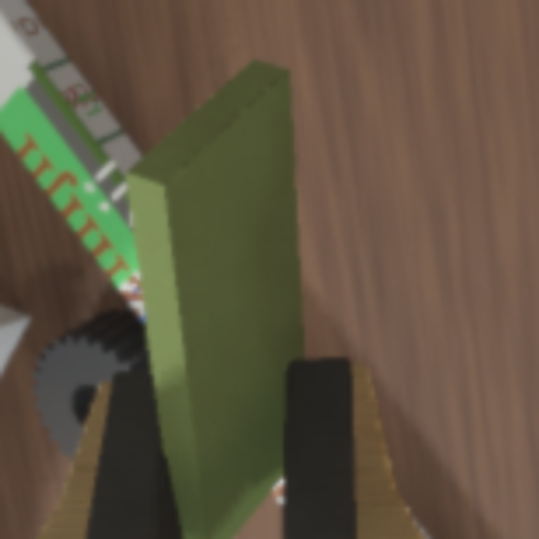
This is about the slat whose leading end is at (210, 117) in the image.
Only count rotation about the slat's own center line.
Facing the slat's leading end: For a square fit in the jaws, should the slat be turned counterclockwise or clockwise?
Counterclockwise
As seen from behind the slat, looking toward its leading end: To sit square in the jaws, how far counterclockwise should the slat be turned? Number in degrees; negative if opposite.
-31.4
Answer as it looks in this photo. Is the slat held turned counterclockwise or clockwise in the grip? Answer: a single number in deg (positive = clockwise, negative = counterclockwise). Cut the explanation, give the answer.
31.4
